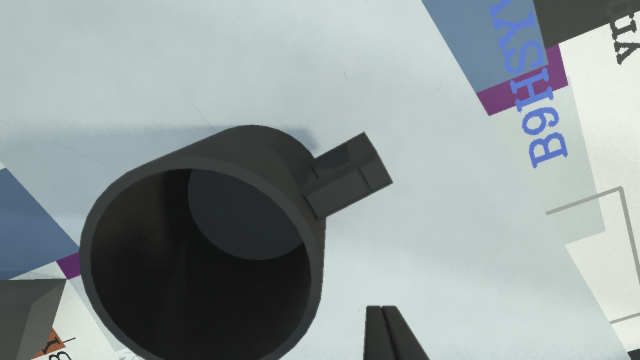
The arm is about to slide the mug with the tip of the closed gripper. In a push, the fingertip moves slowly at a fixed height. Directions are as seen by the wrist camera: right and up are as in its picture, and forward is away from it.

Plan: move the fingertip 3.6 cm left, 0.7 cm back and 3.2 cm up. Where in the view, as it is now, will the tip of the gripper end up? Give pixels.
[267, 216]

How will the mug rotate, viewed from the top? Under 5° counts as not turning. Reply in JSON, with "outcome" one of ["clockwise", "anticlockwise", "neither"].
{"outcome": "anticlockwise"}
